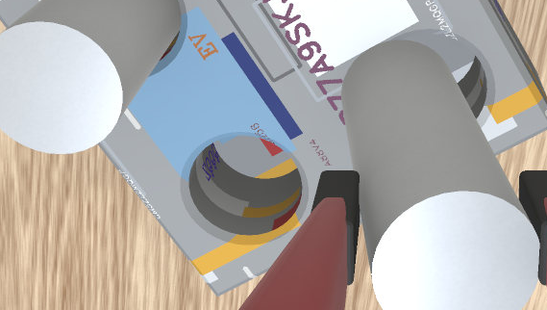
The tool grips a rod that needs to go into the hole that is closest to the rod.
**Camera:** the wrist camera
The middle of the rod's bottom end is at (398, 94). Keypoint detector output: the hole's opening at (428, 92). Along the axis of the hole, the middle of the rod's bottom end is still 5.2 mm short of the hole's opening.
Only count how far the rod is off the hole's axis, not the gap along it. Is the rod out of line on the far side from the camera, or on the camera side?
On the camera side, 2 mm.
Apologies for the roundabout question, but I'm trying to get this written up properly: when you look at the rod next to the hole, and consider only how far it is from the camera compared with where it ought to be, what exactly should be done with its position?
Move it farther from the camera
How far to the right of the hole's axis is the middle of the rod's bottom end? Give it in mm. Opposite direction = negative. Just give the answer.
-8
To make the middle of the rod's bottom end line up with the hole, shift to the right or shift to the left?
Right
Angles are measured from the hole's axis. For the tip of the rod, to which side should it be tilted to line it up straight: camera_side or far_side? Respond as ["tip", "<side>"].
["tip", "camera_side"]
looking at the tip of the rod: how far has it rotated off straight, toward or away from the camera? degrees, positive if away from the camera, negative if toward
+2°
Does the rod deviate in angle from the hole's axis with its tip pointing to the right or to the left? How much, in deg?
7° left
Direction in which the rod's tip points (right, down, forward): [-0.12, -0.34, 0.93]
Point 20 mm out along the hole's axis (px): (430, 124)
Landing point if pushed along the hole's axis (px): (398, 86)
